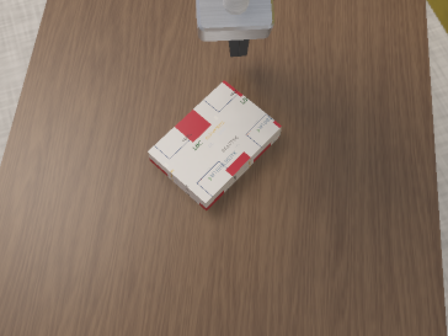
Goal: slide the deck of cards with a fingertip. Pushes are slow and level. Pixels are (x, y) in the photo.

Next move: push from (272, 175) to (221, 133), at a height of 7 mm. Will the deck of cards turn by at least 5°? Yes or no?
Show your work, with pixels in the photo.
In the photo, it goes mostly left.
The center of mass is at (215, 143).
The push's line passes above the center of mass.
Pushing left, above the center of mass, turns it counterclockwise.
Answer: Yes
